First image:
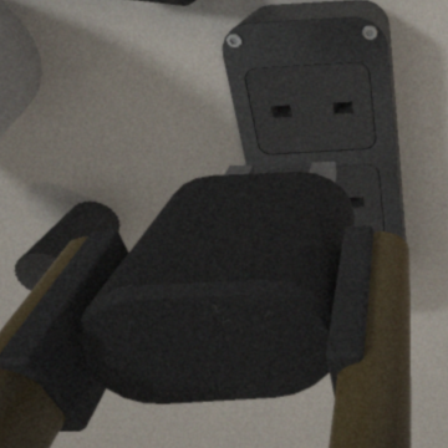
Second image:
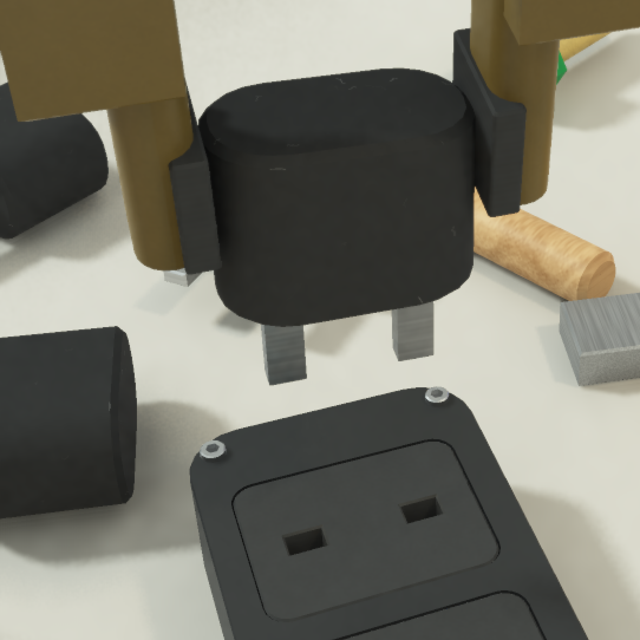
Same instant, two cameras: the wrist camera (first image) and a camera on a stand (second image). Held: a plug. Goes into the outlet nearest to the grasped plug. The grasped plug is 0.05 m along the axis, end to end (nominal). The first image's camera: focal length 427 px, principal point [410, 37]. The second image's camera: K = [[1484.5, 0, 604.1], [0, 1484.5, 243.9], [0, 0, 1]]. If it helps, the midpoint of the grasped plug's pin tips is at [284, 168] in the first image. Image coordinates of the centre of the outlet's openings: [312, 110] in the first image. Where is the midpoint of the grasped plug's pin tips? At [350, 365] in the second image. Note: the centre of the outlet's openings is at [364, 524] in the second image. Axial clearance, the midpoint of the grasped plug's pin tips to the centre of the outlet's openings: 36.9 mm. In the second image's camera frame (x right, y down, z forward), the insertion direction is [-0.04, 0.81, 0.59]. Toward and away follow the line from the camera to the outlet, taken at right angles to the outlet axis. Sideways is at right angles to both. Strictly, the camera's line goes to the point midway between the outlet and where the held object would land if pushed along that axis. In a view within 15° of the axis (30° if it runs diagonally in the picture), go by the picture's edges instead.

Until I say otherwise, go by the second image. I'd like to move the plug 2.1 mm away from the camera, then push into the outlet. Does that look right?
Not yet. That move goes the wrong way. Roll the plug 2° counterclockwise, as seen from its back end. Move the plug 2.1 mm toward the camera. Then push it straight in.
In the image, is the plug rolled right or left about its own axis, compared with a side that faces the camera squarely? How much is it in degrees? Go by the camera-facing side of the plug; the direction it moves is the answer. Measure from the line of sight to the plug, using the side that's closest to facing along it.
11° right
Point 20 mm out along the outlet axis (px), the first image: [299, 141]
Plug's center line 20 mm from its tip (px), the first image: [262, 220]
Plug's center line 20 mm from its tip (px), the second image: [346, 269]
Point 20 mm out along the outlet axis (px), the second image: [358, 445]
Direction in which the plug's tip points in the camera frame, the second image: [-0.06, 0.83, 0.56]
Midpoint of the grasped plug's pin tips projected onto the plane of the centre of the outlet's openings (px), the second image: [361, 516]
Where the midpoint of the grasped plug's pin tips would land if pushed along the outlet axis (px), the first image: [311, 104]
